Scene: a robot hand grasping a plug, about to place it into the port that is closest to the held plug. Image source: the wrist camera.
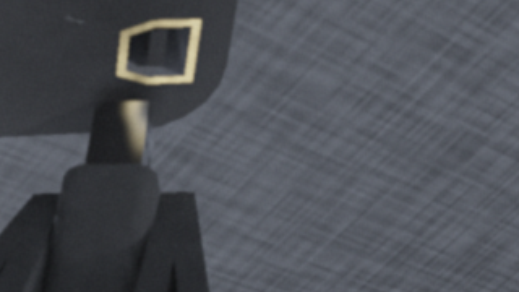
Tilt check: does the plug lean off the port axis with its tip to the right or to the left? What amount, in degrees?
right, 12°
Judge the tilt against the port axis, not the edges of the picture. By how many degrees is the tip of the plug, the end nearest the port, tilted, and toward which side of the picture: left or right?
12° to the right
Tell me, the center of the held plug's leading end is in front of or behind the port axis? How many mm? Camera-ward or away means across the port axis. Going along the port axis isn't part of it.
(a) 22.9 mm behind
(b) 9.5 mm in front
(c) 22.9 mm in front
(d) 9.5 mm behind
d
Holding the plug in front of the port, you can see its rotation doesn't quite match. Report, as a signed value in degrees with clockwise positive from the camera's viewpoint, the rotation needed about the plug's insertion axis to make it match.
+10 degrees
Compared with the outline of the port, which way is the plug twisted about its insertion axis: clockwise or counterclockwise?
It's twisted counterclockwise.
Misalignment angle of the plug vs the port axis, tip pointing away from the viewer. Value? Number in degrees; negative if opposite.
1
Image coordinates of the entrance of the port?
(158, 52)
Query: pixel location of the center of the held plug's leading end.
(124, 121)
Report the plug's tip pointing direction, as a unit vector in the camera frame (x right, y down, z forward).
[0.00, -0.56, 0.83]
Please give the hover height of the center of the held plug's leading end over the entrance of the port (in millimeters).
1.8 mm
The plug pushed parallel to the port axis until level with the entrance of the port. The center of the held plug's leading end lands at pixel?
(123, 111)
